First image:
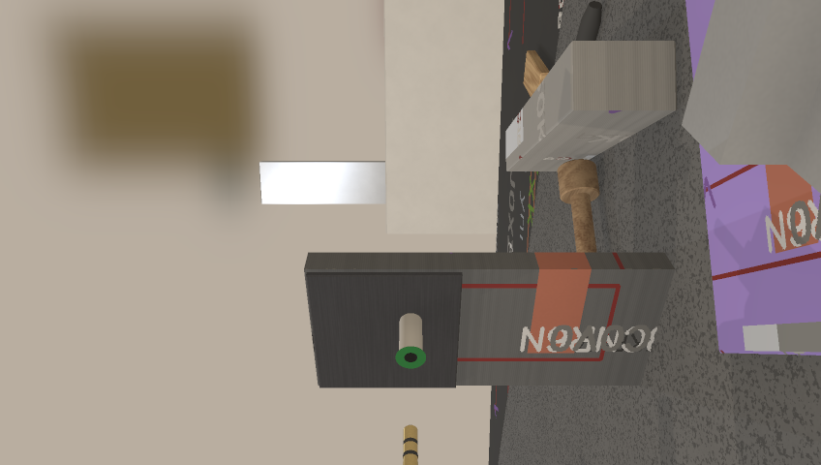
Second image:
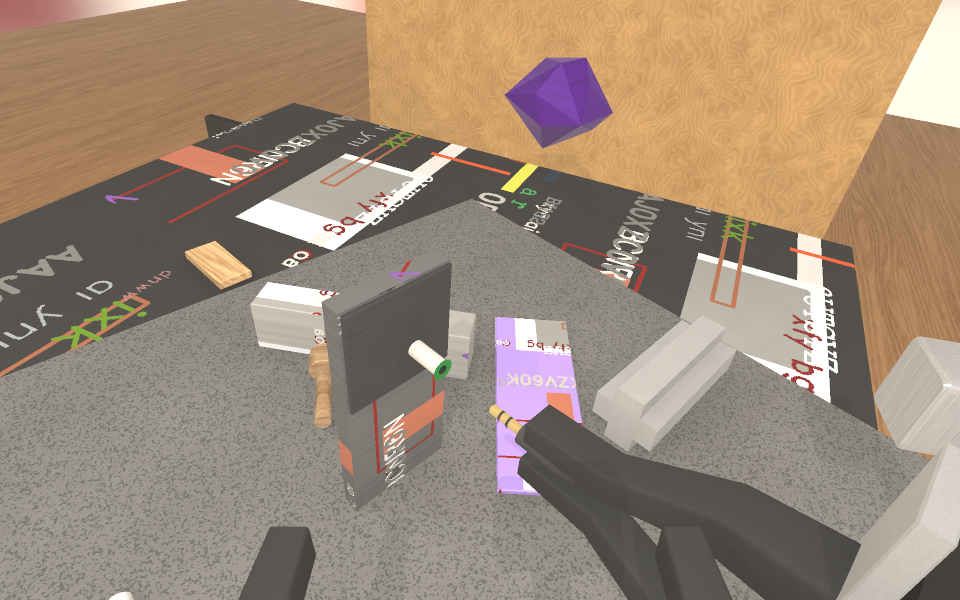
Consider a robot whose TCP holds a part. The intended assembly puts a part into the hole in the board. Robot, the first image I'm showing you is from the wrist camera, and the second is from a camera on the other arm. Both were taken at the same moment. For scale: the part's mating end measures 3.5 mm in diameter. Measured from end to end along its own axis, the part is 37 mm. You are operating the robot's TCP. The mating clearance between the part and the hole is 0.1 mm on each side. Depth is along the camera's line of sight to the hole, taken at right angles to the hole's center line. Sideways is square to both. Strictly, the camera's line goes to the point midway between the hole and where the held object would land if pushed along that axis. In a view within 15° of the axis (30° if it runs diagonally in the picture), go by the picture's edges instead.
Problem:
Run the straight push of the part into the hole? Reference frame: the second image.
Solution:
Yes. It's lined up and straight, so slide it straight in.
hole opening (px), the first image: (410, 357)
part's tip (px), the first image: (410, 428)
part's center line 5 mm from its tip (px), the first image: (410, 445)
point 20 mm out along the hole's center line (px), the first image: (410, 414)
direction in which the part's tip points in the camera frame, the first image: [0.00, -0.54, 0.84]
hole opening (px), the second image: (442, 369)
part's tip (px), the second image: (491, 407)
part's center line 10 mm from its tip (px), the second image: (513, 425)
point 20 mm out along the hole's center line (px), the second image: (482, 401)
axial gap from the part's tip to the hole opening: 24.2 mm
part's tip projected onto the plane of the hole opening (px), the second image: (442, 369)
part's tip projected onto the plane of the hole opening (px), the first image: (410, 357)
